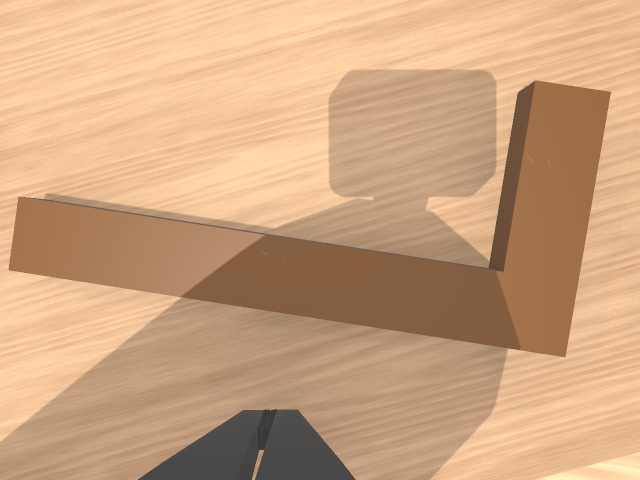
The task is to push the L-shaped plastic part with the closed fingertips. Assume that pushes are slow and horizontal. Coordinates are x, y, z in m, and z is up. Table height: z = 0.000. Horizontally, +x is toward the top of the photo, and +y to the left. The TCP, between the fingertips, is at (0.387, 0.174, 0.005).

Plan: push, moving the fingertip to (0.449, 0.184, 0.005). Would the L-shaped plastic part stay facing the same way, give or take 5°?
No

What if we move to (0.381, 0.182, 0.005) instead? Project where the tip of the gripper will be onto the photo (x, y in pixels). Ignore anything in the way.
(244, 439)

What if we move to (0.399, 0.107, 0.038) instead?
(534, 428)

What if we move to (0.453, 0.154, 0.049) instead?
(340, 197)

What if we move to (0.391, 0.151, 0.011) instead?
(346, 414)
